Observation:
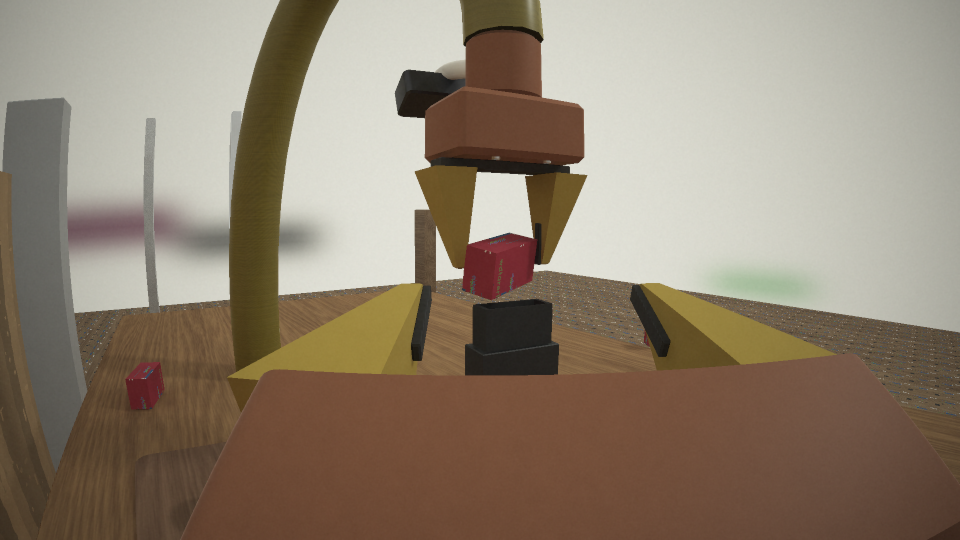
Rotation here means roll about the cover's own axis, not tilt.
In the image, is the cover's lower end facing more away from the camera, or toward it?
Away
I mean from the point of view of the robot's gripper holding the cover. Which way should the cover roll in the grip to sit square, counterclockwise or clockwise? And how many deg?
Clockwise, 30°
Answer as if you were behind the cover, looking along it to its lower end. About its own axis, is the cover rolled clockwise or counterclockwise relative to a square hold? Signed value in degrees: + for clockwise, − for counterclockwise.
-30
